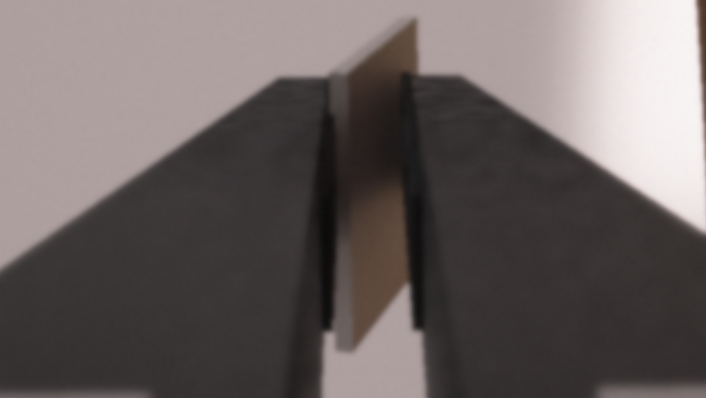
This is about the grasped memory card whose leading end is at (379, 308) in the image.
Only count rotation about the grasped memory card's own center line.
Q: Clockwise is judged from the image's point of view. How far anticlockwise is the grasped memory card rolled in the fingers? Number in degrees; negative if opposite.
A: -19
